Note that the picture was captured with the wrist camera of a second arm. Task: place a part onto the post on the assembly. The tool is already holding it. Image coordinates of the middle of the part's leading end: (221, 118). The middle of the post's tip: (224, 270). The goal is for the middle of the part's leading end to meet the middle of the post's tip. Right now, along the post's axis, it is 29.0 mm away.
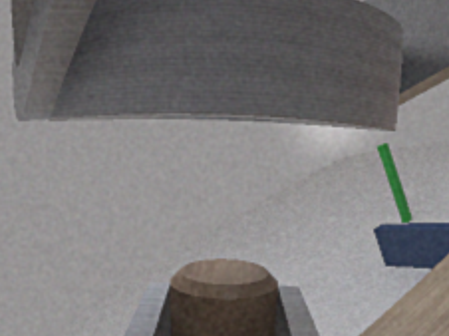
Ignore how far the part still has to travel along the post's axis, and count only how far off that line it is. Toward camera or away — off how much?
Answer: 6.0 mm toward the camera.
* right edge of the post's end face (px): (268, 271)
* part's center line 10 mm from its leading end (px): (224, 61)
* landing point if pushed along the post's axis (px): (215, 279)
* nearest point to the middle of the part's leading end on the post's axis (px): (230, 119)
